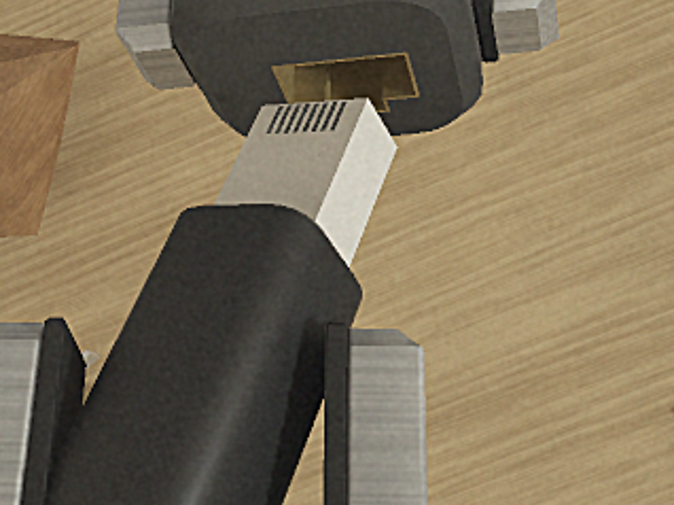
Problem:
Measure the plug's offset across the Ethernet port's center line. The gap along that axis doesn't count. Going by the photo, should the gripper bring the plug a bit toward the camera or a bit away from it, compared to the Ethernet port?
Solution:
A bit away from the camera, 0.8 mm.

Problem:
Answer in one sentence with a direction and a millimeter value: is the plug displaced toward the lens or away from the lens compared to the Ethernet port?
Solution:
It is displaced 0.8 mm toward the lens.

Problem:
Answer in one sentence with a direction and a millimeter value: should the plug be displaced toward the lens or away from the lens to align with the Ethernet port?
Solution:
It should be displaced 0.8 mm away from the lens.

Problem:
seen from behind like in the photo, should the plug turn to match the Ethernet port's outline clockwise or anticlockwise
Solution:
clockwise

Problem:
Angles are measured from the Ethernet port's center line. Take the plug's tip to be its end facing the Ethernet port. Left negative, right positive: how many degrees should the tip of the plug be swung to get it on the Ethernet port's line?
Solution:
-18.6°

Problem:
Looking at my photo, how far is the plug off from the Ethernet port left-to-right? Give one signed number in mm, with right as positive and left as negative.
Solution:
-1.5 mm

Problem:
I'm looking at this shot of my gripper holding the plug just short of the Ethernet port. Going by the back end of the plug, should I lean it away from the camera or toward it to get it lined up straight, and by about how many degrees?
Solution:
Away from the camera, 7.9°

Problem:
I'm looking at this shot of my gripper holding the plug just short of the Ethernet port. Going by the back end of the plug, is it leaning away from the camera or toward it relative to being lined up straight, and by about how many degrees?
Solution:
Toward the camera, 7.9°

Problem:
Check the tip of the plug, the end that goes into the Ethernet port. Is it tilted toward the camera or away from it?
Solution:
Away from it
